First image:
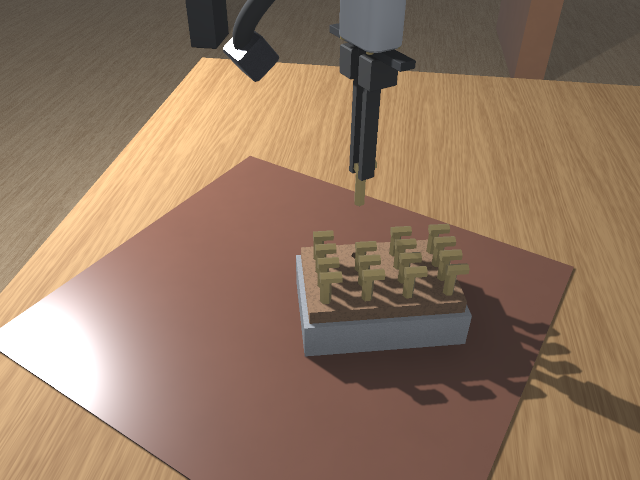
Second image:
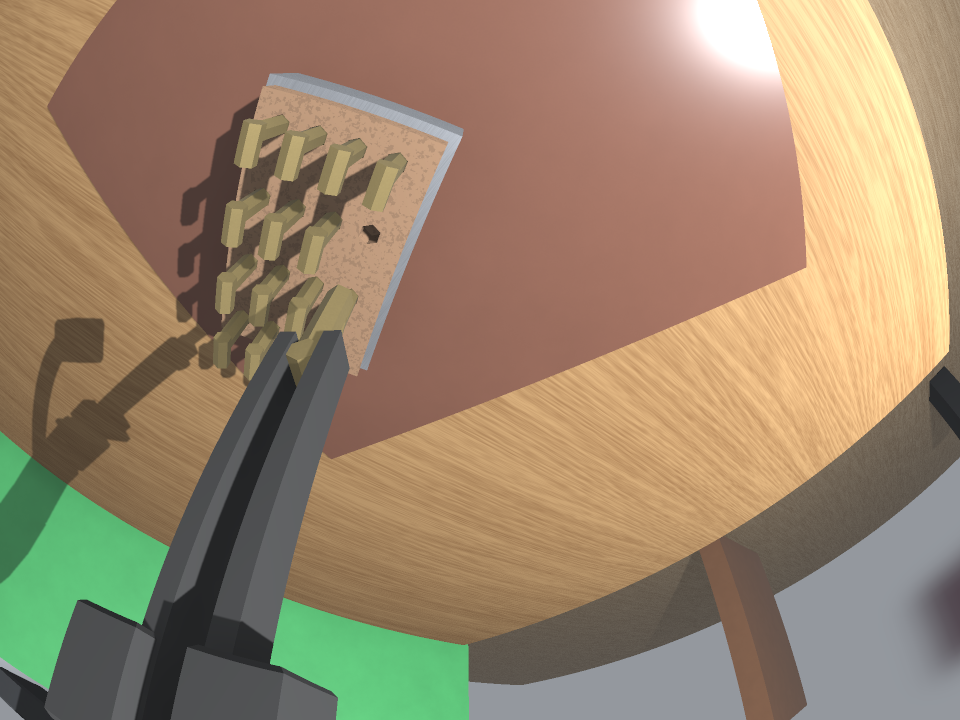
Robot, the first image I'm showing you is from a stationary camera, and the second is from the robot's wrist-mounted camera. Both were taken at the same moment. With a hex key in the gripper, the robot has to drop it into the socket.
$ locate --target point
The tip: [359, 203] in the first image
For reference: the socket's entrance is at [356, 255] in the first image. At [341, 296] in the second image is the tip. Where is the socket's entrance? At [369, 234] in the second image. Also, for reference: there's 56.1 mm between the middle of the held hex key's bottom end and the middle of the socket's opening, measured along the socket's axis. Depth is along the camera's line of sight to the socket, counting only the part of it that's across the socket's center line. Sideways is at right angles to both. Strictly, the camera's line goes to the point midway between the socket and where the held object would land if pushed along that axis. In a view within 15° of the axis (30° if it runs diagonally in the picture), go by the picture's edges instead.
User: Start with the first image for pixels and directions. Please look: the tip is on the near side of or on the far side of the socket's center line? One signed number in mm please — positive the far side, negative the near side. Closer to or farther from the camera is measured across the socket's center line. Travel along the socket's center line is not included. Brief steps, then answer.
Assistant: The first image: tip at [359, 203], socket at [356, 255]
The second image: tip at [341, 296], socket at [369, 234]
Let g be the gap along the axis, d the offset away from the first image's camera, and s the offset to the right in the first image
s ≈ -0.6 mm
In the first image it looks 44.5 mm out along the axis: 0.77 g + 0.64 d = 44.5
In the second image it looks 2.2 mm across the axis (right is positive): 1.0 d + 0.01 s = 2.2
Solving: g = 56.0 mm, d = 2.2 mm
Answer: 2.2
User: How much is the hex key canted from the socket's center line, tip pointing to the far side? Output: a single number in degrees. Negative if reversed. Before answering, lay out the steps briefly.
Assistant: If it were straight, the hex key would be seen about 55° from end-on
It's seen about 55° from end-on
Its rear end leans 55 - 55 = 0°
Answer: 0
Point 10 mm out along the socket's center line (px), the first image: [357, 246]
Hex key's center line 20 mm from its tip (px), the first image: [360, 183]
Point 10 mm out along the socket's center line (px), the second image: [364, 242]
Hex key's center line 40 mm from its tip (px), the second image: [303, 372]
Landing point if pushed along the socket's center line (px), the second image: [374, 235]
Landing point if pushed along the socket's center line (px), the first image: [356, 253]
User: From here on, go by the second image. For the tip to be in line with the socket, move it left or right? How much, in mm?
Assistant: Left, 2.2 mm
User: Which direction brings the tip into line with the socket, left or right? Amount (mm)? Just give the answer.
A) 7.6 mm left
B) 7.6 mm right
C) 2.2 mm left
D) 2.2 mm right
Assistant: C
